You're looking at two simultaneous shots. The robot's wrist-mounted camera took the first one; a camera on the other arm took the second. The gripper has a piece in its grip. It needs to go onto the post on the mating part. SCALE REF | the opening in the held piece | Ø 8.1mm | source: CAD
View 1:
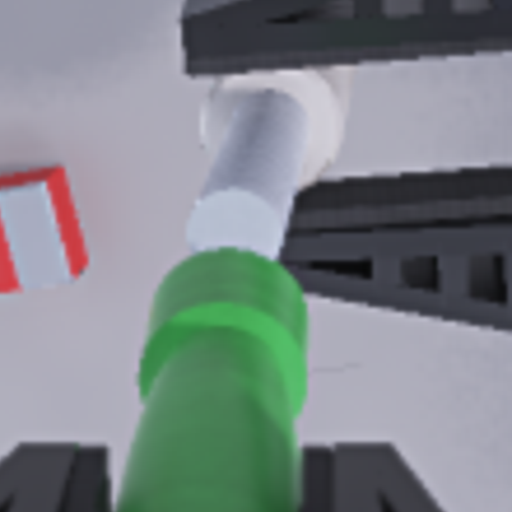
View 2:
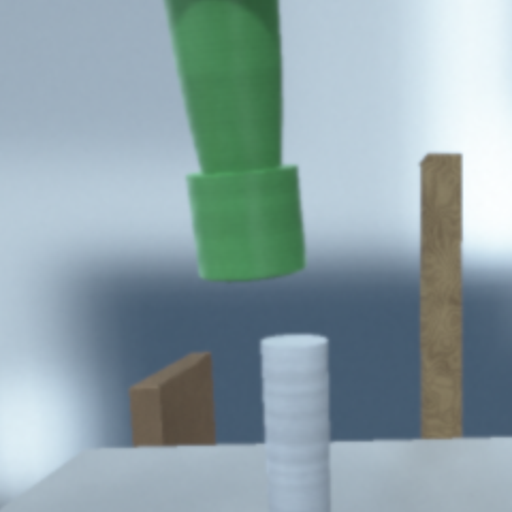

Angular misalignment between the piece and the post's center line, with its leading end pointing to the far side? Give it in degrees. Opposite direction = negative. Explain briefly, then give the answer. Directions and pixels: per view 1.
Leading end at (229, 320)
20 mm back along its center line: (217, 436)
If it were straight, that would be at (198, 420)
The difference has a component of 10.4 px to the far side
At about 13.31 px/mm, that's 10.4 / 13.31 = 0.8 mm
Its tail end leans asin(0.8 / 20) = 2° that way, so its leading end points to the near side
So: -2

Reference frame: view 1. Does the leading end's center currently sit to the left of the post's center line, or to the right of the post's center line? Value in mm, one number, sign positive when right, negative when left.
1.7

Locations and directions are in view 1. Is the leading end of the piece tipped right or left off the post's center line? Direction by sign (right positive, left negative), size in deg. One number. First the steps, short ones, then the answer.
Leading end at (229, 320)
20 mm back along its center line: (217, 436)
If it were straight, that would be at (198, 420)
The difference has a component of 23.1 px right
At about 14.58 px/mm, that's 23.1 / 14.58 = 1.6 mm
Its tail end leans asin(1.6 / 20) = 5° that way, so its leading end points left
So: -5

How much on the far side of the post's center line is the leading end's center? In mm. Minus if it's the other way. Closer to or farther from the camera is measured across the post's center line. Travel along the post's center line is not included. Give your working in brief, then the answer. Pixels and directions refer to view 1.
View 1: leading end at (229, 320), post at (234, 235)
View 2: leading end at (253, 271), post at (294, 340)
Let g be the gap along the axis, d the offset away from view 1's camera, and s the offset to the right in view 1
s ≈ 1.7 mm
In view 1 it looks 6.3 mm out along the axis: 0.32 g + 0.95 d - 0.02 s = 6.3
In view 2 it looks 7.9 mm out along the axis: 0.98 g + 0.08 d - 0.16 s = 7.9
Solving: g = 8.0 mm, d = 4.0 mm
So: 4.0
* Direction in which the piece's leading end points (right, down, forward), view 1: [0.04, -0.42, 0.90]
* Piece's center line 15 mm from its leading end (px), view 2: (237, 132)
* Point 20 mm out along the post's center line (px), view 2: (288, 160)
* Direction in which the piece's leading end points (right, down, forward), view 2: [0.08, 0.92, 0.37]
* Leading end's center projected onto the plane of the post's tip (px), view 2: (257, 341)
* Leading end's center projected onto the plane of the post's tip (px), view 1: (239, 286)

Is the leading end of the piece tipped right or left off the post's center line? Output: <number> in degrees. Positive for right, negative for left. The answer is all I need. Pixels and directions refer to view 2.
4

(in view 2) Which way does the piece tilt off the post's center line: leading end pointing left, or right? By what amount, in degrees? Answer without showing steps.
Right, 4 deg
